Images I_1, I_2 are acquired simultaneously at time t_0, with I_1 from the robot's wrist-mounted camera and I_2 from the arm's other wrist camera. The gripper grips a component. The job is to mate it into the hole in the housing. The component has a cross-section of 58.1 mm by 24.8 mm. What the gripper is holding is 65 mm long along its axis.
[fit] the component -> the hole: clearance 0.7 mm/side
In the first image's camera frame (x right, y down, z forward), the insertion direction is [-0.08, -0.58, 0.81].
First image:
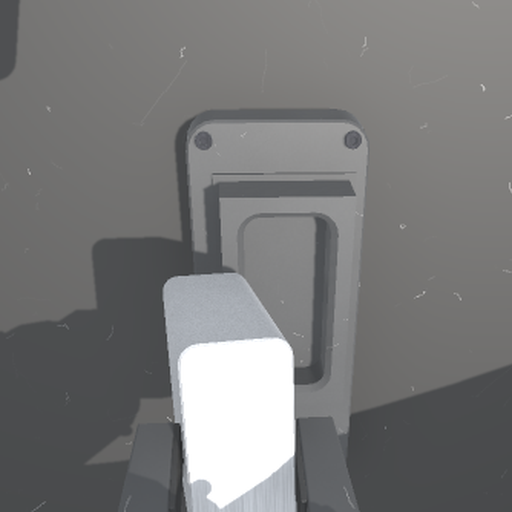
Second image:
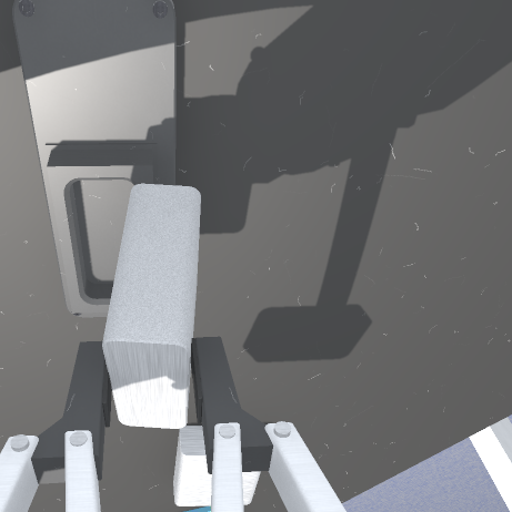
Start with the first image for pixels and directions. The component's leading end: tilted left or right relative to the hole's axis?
left
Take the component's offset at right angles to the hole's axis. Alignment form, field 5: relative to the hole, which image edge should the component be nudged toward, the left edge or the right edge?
Right edge
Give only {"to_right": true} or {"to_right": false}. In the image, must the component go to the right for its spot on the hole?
{"to_right": true}
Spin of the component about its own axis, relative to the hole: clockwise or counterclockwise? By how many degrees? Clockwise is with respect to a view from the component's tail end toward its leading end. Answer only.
0°
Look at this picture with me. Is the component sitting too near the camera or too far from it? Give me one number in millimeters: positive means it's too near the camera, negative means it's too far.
-10.6 mm
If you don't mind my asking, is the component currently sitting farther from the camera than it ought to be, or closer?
farther
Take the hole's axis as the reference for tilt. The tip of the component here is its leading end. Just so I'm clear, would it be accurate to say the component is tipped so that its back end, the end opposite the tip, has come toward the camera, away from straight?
Yes
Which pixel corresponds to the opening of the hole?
(287, 310)
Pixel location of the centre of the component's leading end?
(211, 368)
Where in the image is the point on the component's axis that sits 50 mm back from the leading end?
(233, 436)
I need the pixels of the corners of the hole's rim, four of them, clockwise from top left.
(243, 220), (332, 219), (324, 387), (247, 389)
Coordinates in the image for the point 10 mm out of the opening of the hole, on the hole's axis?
(289, 325)
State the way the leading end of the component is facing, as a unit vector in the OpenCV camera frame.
[-0.21, -0.38, 0.90]
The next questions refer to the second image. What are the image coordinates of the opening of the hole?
(108, 247)
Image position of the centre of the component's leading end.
(167, 242)
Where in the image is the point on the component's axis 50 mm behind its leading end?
(154, 350)
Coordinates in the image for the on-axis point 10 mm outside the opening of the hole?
(107, 261)
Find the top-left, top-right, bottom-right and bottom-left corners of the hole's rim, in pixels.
(67, 182), (135, 181), (142, 300), (85, 302)
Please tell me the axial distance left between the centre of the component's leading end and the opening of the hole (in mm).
14.7 mm
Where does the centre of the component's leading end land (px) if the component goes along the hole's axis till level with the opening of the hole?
(165, 222)
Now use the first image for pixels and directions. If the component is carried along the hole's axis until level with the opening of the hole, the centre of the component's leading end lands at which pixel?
(211, 343)
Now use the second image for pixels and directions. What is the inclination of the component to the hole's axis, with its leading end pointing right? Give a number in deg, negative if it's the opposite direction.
+7
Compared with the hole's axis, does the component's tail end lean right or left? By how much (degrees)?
left, 7°
